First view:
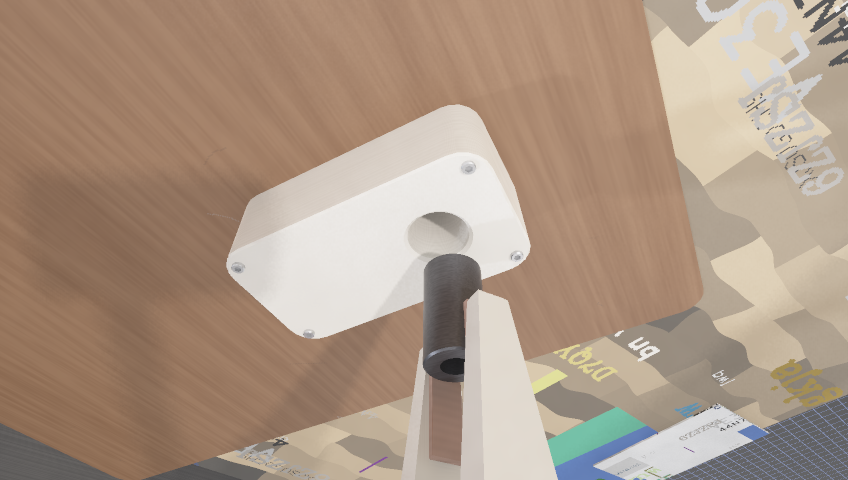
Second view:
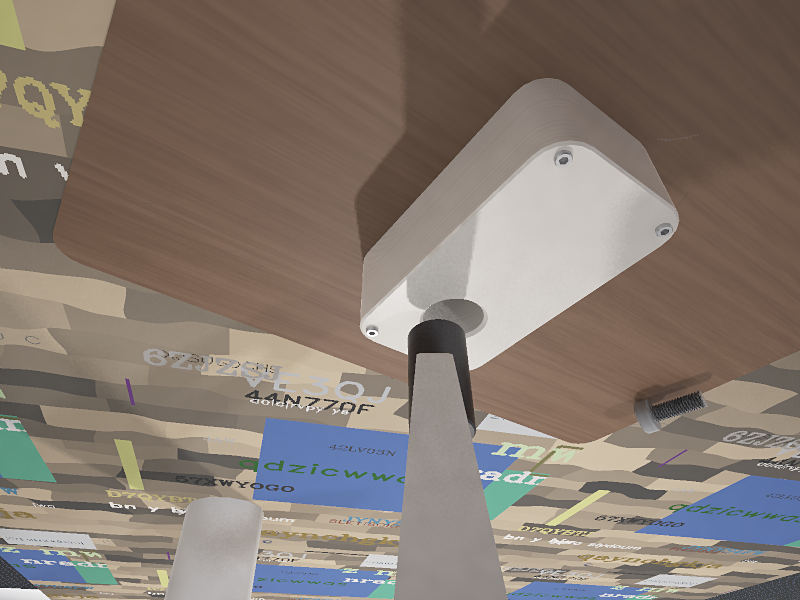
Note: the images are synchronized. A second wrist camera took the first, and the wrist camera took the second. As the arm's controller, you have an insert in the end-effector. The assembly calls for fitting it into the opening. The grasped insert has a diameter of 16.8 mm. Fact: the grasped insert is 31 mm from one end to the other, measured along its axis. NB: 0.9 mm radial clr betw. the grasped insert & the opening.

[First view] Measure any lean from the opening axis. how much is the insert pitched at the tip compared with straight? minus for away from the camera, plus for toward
+4.1°
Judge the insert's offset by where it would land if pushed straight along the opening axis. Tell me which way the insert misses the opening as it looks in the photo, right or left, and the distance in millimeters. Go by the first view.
Right, 3 millimeters
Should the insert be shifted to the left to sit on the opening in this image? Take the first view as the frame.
Yes
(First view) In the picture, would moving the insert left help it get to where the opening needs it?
Yes
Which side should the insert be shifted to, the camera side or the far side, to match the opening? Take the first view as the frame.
The camera side, 6 mm.
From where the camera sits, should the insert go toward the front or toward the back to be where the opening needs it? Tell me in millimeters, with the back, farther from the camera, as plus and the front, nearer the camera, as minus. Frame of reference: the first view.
-6 mm
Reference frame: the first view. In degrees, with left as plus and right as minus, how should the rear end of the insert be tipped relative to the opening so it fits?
-2.4°
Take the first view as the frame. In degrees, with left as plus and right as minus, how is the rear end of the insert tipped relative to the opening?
+2.4°
